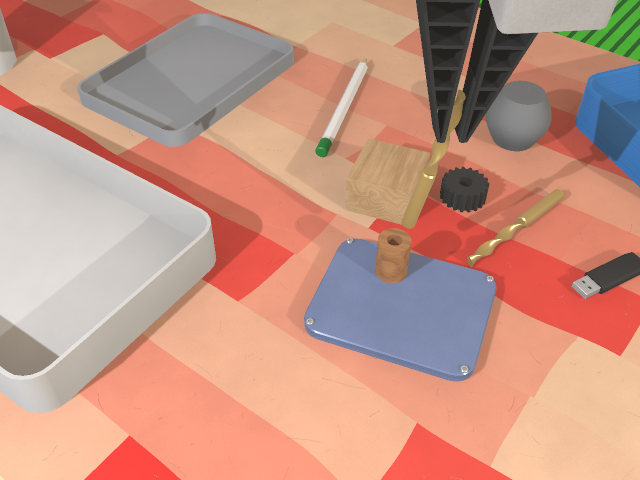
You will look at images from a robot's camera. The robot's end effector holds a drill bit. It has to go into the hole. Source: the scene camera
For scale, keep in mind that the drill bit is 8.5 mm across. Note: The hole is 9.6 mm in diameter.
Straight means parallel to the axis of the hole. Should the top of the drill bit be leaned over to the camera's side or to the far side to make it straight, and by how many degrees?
To the far side, 2 degrees.
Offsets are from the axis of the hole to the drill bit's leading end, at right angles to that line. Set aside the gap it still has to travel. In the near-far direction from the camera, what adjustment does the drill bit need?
Move it nearer the camera.
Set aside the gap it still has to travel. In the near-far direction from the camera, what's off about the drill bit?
It's too far from the camera.
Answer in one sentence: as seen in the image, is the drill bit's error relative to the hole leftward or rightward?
Its error is rightward.
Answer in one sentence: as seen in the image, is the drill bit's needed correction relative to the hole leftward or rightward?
Its needed correction is leftward.
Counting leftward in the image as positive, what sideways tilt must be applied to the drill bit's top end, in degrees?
11°
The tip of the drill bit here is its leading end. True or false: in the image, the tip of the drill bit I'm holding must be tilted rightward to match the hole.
True
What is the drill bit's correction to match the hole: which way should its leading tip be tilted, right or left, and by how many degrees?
Right, 11 degrees
